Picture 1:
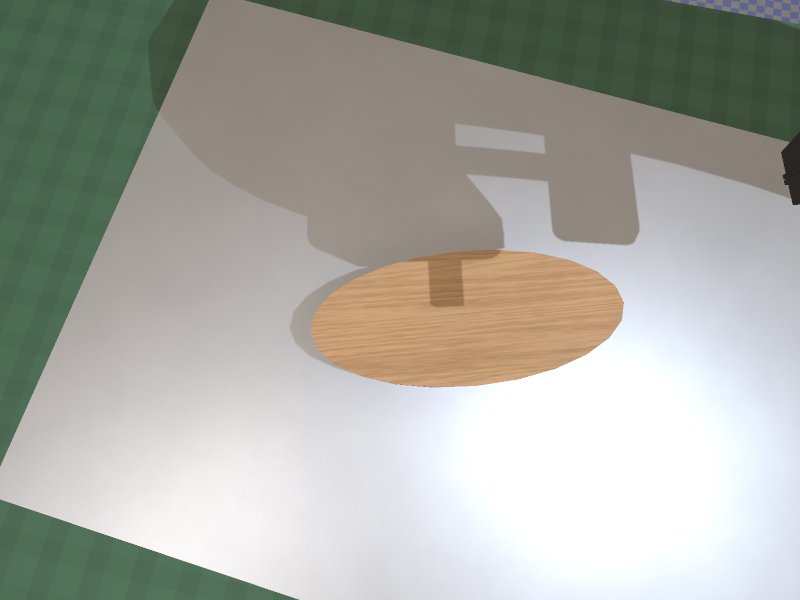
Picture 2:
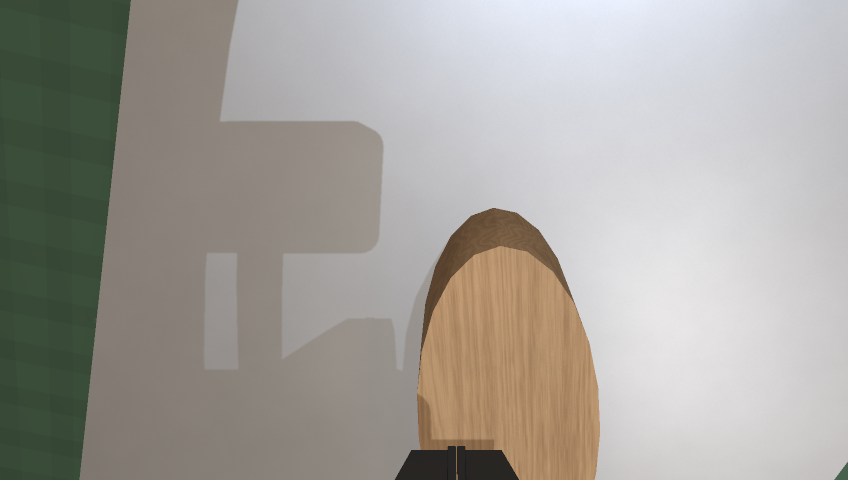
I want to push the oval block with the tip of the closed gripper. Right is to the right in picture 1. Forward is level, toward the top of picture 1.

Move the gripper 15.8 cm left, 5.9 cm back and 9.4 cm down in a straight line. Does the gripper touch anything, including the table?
No.
